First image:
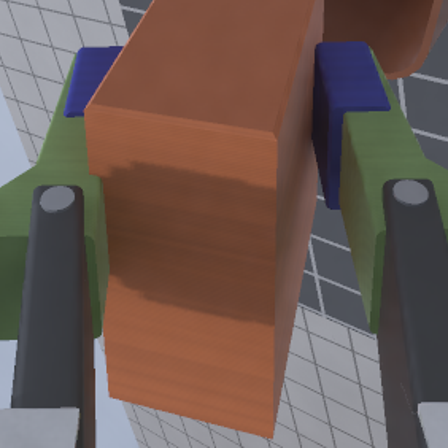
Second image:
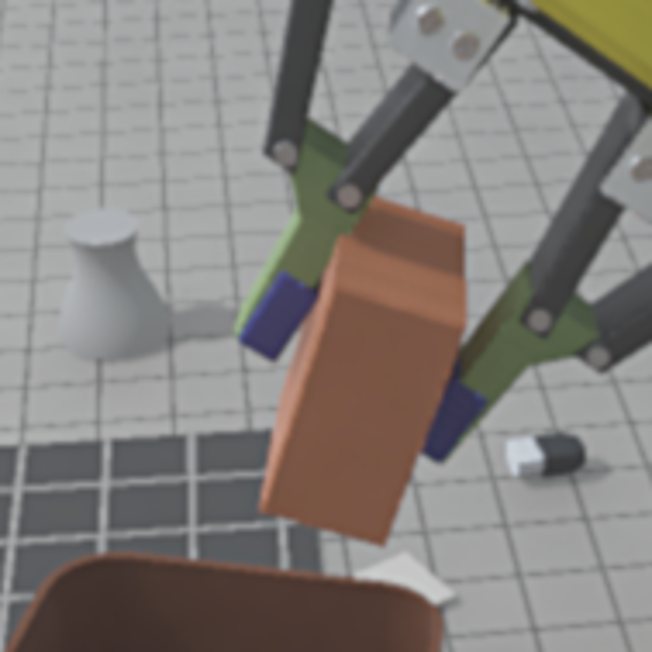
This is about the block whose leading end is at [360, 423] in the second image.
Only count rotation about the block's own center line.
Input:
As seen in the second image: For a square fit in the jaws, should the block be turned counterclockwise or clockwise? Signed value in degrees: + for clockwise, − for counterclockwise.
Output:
16
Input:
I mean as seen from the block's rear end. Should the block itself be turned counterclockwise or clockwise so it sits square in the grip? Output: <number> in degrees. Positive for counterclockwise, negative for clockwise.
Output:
16
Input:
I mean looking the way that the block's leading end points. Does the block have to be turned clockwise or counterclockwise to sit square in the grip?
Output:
Counterclockwise
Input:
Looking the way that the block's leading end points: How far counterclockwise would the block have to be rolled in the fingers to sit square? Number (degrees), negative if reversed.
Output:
16
